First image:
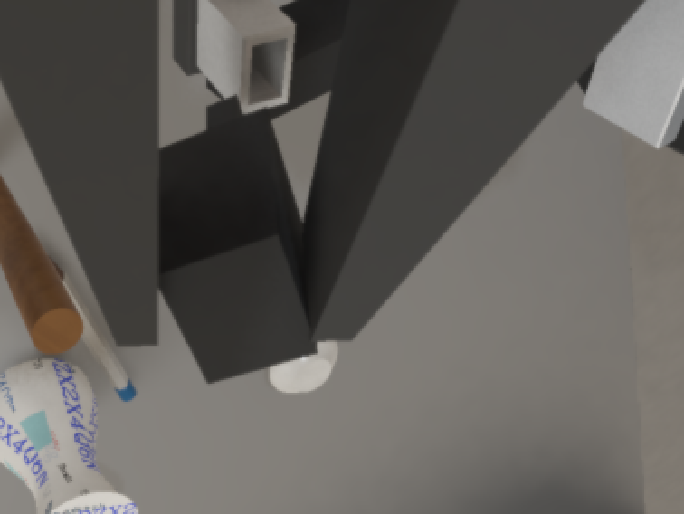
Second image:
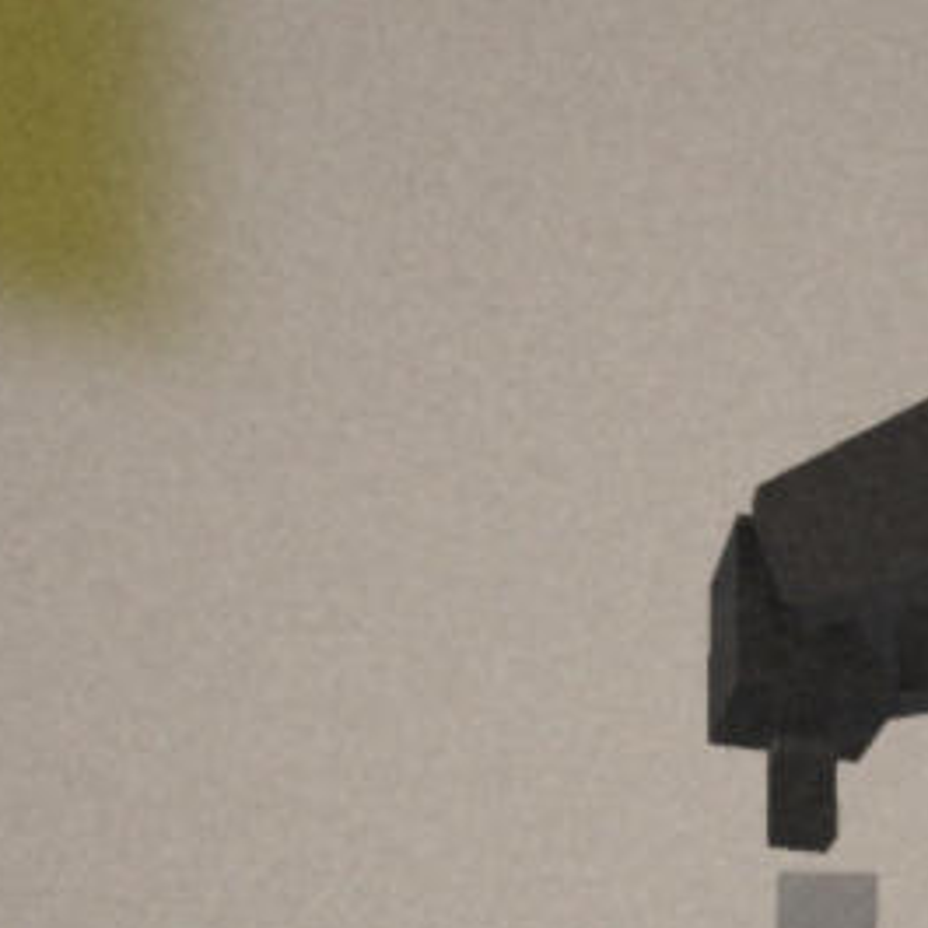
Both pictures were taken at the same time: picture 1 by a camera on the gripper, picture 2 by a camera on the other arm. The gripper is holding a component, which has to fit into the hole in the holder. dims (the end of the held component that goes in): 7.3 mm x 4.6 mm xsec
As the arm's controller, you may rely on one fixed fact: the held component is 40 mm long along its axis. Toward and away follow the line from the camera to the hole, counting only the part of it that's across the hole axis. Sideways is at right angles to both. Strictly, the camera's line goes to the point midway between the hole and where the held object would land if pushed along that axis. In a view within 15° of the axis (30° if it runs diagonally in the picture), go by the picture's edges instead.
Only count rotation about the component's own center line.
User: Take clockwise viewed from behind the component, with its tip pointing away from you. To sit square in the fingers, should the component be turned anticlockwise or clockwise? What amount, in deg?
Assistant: 22 degrees clockwise
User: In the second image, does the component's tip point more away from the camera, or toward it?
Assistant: toward
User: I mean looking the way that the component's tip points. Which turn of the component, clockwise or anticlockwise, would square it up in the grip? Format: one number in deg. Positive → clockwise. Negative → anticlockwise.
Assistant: 22
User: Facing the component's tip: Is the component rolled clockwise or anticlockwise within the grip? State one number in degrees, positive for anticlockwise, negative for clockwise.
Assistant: -22
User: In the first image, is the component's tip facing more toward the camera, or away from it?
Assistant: away
